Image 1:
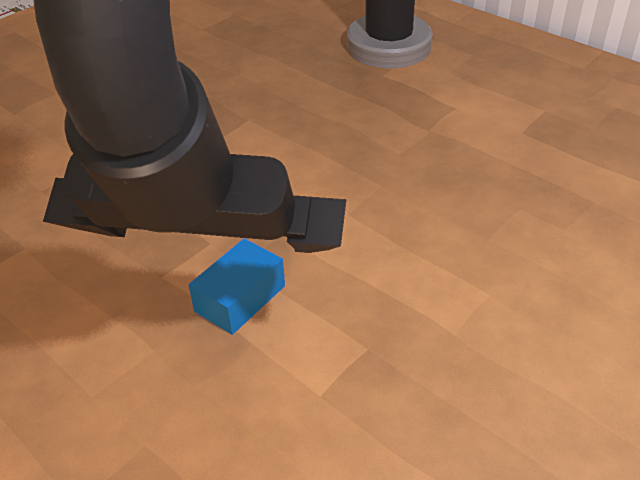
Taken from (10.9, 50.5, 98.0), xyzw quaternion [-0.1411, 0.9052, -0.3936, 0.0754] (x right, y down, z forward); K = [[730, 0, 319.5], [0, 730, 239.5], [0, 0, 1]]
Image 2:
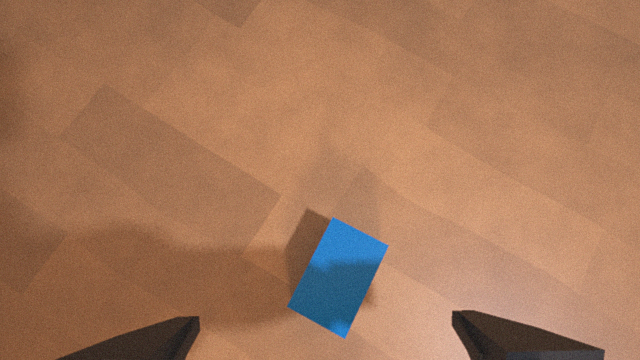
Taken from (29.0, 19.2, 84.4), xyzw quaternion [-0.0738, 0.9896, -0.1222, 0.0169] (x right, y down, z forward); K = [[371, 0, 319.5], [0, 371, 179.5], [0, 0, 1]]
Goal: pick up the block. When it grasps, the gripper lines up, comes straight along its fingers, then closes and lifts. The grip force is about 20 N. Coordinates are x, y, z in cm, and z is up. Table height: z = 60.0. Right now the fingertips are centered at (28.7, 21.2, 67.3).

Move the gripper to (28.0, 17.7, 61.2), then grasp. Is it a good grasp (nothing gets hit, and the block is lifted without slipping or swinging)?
Yes

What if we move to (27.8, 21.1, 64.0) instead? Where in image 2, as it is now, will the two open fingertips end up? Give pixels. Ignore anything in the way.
(238, 314) and (447, 310)

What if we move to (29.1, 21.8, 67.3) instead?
(188, 337) and (442, 331)

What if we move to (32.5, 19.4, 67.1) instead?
(130, 268) and (368, 262)

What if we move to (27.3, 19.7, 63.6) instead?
(254, 288) and (456, 284)

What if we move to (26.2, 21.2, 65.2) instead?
(264, 325) and (488, 320)

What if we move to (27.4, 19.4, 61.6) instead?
(259, 282) and (443, 278)

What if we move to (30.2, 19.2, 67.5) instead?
(176, 270) and (421, 265)
